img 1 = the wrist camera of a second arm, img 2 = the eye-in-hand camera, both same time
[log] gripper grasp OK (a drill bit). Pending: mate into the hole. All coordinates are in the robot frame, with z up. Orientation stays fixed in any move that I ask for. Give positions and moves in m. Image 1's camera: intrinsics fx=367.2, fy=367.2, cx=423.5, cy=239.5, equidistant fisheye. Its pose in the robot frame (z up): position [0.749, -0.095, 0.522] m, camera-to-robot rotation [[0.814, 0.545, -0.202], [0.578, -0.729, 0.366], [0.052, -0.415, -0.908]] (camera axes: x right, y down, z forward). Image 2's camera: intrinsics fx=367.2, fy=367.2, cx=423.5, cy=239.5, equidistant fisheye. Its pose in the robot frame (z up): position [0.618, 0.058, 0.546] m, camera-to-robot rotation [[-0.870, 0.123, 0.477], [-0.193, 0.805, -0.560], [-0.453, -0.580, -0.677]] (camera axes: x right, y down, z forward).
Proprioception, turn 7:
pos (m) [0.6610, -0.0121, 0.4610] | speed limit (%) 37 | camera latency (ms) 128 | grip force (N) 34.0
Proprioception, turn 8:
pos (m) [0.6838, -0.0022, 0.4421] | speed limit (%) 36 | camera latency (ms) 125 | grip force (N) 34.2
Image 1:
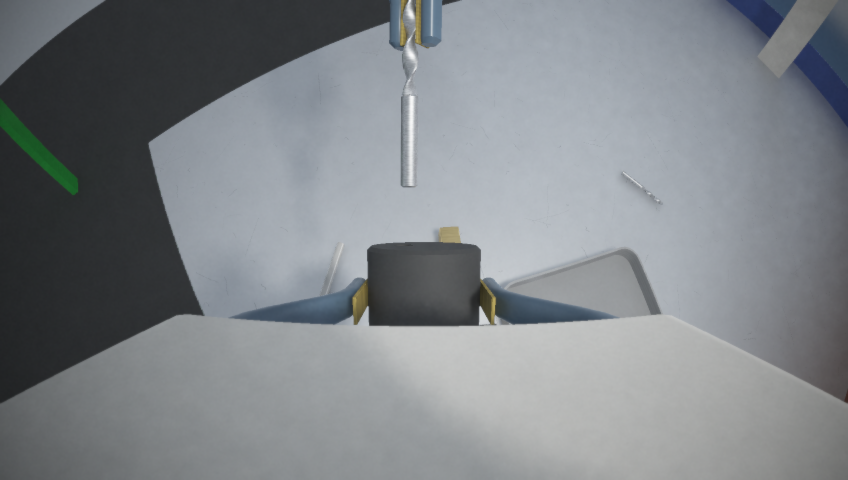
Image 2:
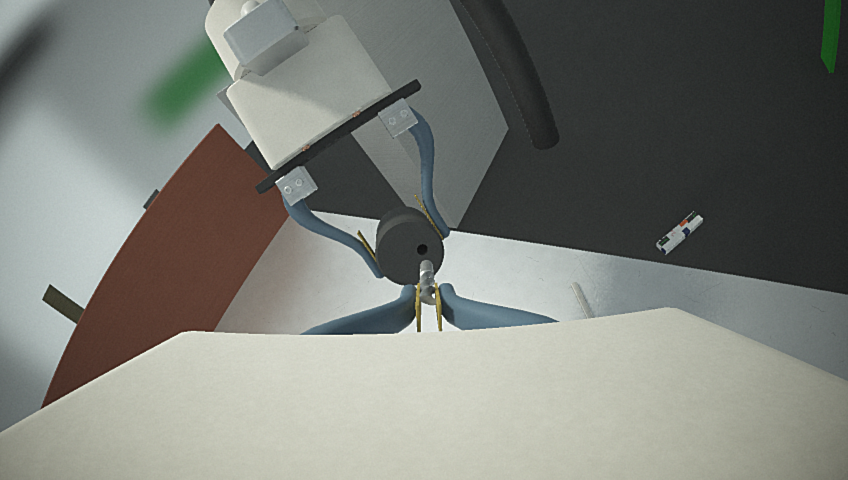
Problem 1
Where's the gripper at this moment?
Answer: [0.6838, -0.0022, 0.4421]
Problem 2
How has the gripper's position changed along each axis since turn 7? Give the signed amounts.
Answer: [0.0228, 0.0099, -0.0189]
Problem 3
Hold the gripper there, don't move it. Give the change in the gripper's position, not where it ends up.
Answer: [0.0000, 0.0000, 0.0000]
